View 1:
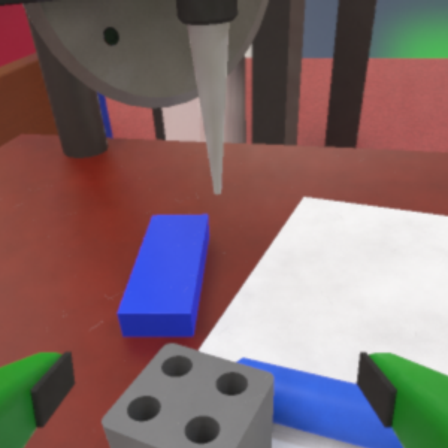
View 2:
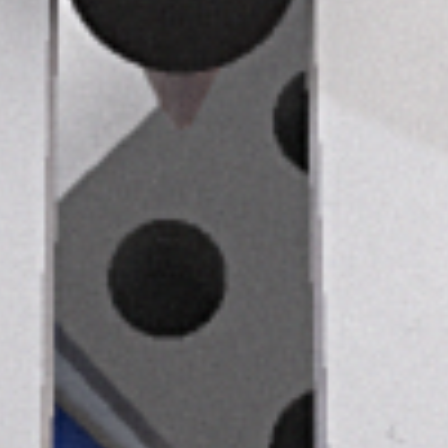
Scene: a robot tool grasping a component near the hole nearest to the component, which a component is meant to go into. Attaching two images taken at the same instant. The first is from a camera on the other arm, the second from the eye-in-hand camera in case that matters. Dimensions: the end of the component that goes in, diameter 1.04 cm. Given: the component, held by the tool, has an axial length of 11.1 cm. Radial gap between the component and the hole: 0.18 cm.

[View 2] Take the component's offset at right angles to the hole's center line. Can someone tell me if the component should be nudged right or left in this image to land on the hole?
It should be nudged left.

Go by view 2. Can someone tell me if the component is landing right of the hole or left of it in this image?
It's landing right of it.
